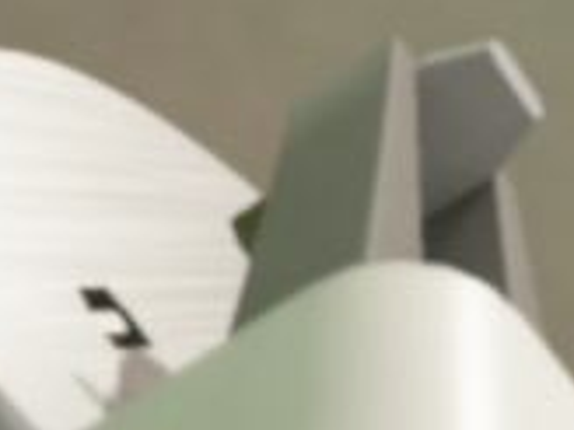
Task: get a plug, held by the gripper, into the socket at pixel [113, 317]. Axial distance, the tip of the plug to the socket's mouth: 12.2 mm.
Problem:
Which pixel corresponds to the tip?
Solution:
(254, 247)

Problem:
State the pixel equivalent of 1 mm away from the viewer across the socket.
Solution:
3.9

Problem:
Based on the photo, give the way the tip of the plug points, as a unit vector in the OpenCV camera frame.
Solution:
[-0.81, 0.54, 0.24]

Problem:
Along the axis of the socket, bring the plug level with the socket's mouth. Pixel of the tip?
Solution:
(165, 328)

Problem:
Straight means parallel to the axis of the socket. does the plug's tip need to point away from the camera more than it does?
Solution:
no

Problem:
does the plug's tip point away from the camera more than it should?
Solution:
yes

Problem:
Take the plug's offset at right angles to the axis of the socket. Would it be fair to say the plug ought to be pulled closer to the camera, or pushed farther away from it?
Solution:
pulled

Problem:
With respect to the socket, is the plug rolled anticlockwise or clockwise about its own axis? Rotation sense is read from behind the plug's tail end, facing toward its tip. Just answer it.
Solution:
anticlockwise

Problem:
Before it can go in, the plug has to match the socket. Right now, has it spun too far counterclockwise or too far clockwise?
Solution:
counterclockwise

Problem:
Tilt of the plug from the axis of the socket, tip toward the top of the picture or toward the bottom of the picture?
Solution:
up

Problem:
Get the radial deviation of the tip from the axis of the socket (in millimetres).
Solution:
9
